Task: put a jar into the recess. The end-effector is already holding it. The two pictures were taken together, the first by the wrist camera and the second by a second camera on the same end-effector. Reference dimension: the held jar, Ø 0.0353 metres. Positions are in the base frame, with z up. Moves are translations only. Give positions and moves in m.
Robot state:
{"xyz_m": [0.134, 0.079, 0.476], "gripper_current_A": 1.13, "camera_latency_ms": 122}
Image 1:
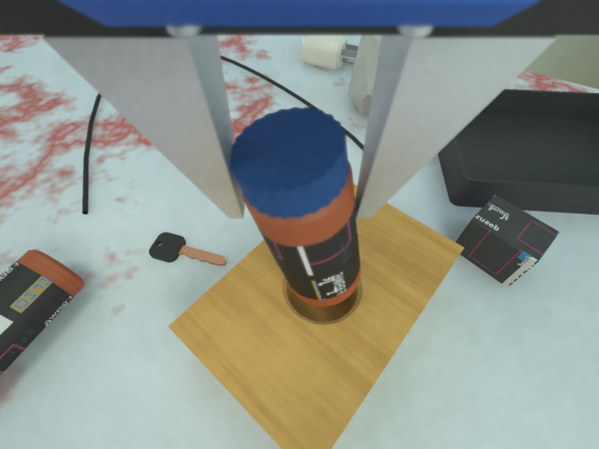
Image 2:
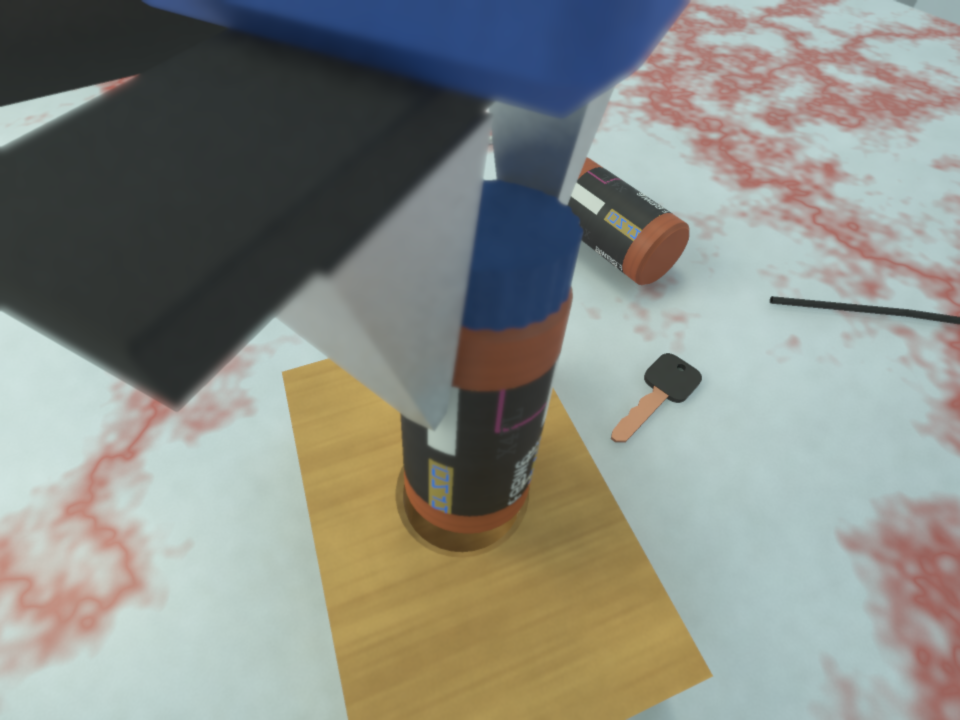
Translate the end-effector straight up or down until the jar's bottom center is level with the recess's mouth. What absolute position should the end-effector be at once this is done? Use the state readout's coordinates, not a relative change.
[0.134, 0.079, 0.466]

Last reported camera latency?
122 ms

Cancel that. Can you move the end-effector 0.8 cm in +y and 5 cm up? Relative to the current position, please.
[0.000, 0.008, 0.050]
